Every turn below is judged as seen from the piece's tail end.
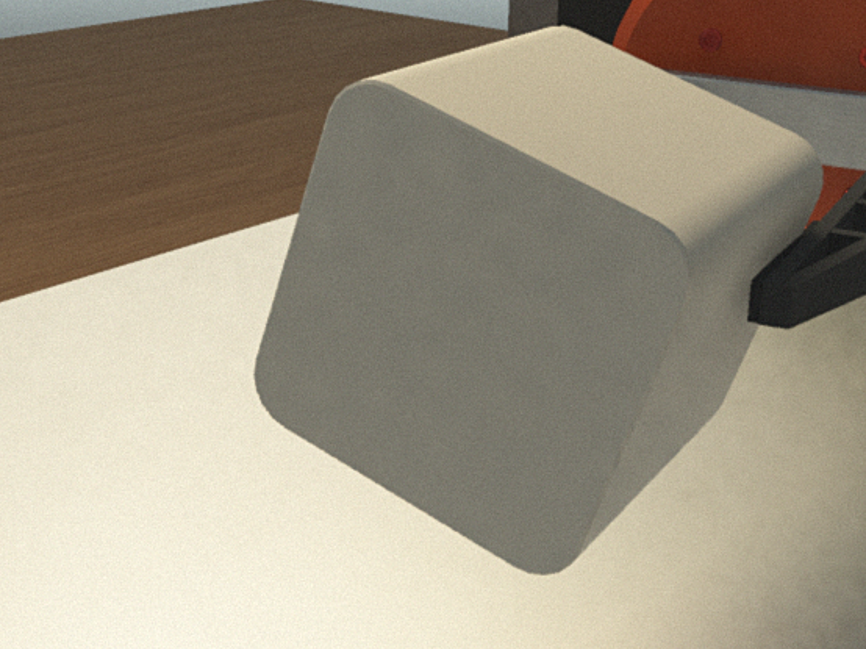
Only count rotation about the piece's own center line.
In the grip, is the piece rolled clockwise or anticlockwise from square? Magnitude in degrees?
18.0 deg anticlockwise

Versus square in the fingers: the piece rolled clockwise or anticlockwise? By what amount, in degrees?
18.0 deg anticlockwise
